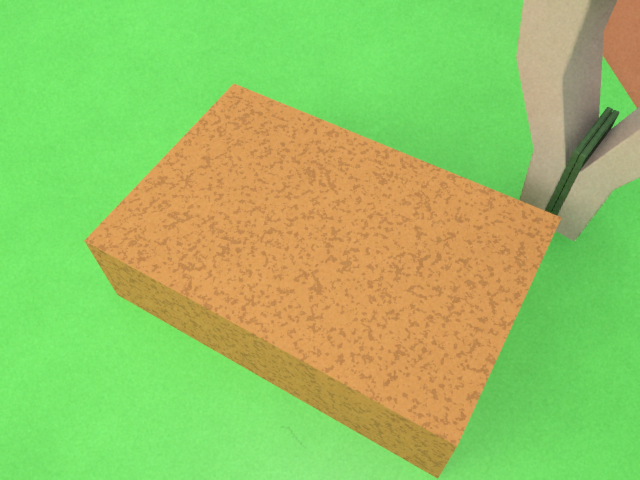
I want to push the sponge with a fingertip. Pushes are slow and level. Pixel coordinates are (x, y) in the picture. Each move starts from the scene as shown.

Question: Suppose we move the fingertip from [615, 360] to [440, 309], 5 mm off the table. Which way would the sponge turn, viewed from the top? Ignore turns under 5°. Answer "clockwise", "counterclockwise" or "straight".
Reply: straight

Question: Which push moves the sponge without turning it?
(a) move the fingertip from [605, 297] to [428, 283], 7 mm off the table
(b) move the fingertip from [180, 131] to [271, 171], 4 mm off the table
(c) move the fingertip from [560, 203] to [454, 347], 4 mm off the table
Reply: (a)
